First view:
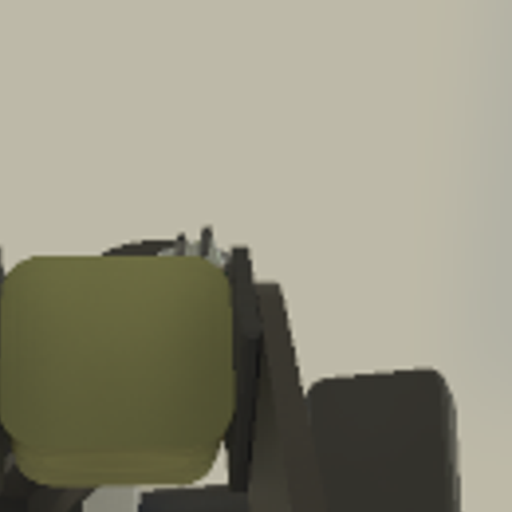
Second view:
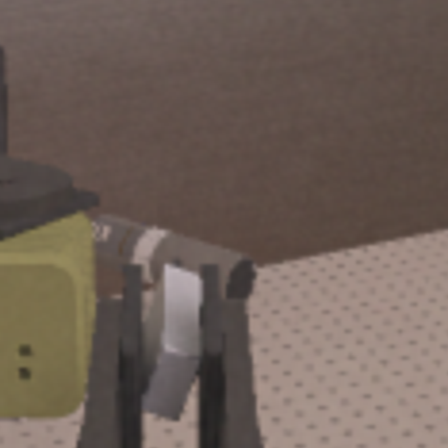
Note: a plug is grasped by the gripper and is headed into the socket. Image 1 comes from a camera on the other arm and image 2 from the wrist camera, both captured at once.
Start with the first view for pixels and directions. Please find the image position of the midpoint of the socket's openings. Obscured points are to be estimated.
(88, 385)

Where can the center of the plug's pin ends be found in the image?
(194, 233)

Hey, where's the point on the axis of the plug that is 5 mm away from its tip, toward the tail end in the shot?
(192, 248)

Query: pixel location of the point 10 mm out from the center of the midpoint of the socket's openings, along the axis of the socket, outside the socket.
(90, 405)

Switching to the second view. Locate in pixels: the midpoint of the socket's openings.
(24, 363)

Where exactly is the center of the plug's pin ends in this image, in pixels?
(172, 274)

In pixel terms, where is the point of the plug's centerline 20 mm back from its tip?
(171, 333)

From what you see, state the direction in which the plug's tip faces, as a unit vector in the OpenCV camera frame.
[-0.01, -0.36, 0.93]

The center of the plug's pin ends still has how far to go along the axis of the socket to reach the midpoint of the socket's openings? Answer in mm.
0.1 mm

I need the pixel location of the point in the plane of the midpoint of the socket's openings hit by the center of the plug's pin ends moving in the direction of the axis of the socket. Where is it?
(172, 273)

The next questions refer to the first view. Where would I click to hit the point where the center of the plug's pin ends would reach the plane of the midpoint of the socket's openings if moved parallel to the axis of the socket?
(194, 233)

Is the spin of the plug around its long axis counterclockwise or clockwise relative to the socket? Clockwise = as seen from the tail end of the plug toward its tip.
clockwise

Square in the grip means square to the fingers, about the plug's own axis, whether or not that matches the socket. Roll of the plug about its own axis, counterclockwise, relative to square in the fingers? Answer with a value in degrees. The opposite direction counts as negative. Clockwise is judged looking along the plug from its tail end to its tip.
-19

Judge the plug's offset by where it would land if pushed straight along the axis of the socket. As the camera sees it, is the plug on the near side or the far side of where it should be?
the far side

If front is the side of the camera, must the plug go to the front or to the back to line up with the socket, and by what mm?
To the front, 20.9 mm.

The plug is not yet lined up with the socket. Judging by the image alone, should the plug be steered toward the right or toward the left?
Toward the left
